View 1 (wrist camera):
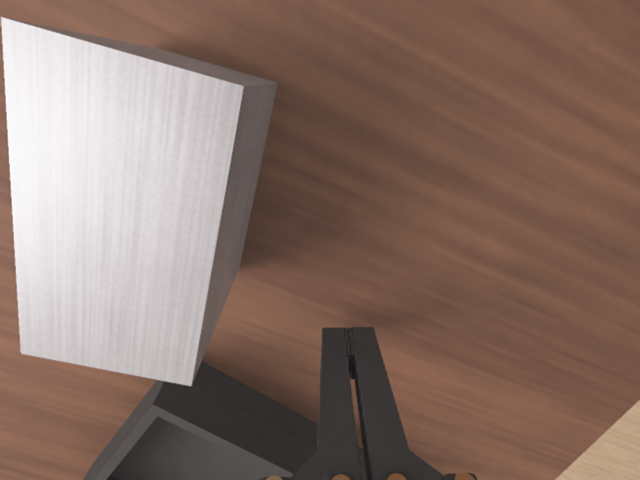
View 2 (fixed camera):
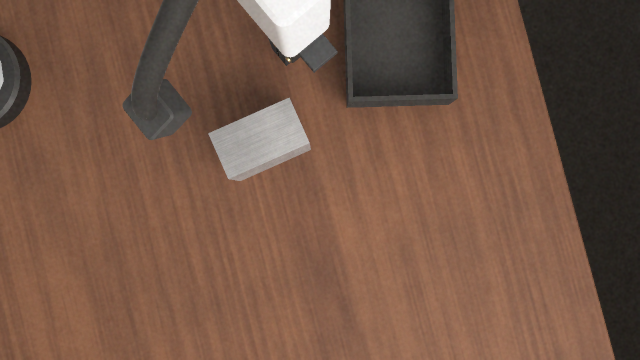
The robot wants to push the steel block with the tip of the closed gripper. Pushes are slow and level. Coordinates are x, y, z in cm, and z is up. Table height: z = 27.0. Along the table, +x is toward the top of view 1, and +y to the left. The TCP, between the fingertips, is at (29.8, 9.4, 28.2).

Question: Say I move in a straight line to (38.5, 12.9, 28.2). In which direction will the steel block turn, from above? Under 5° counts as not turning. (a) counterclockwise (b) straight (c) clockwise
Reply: a
